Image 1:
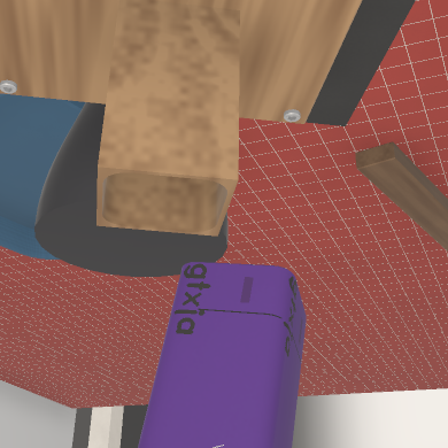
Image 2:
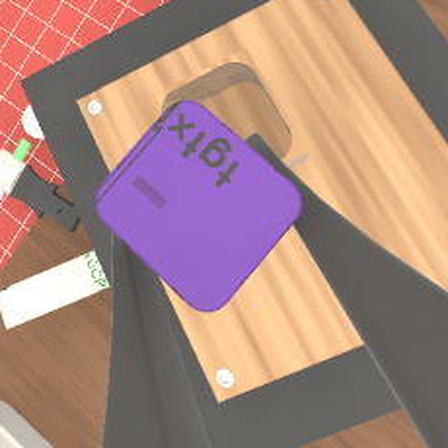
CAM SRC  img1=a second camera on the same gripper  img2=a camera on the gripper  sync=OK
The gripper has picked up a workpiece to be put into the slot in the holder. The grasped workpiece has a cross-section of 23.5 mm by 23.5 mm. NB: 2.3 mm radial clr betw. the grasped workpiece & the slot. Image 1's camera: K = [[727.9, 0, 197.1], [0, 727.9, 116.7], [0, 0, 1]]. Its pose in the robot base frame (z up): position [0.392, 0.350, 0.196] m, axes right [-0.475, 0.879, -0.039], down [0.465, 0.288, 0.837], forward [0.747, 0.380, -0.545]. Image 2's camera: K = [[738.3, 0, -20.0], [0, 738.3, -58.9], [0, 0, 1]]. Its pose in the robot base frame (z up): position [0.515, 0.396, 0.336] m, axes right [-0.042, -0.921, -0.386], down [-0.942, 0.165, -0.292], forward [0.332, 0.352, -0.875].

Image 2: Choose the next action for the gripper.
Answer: Swing the workpiece's rear end 12 degrees left and 2 degrees up in the image, pivoting on its leading end. Twist it 22 degrees clockwise, as seen from its rear end. Shift the workpiece 12.8 mm right and 15.7 mm up in the image. Then guide it straight in.

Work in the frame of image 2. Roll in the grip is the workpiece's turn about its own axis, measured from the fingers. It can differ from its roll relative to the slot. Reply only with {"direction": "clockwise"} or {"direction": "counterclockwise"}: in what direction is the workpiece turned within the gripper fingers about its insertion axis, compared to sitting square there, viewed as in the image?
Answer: {"direction": "counterclockwise"}

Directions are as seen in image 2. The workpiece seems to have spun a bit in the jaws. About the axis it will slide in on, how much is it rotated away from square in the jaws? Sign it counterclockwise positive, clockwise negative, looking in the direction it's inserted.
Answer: 14°
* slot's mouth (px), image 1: (162, 204)
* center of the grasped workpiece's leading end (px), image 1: (245, 292)
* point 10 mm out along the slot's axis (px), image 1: (159, 244)
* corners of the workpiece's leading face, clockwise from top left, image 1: (177, 259), (292, 265), (308, 323), (204, 316)
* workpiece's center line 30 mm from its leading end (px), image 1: (219, 439)
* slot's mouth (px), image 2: (224, 123)
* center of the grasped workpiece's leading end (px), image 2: (167, 184)
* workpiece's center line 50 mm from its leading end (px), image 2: (183, 194)
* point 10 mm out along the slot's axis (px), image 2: (220, 120)
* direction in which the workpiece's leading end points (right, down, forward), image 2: [0.18, 0.27, 0.94]
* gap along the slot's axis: 23.1 mm
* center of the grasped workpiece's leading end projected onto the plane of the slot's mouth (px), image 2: (181, 184)
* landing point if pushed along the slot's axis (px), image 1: (245, 193)
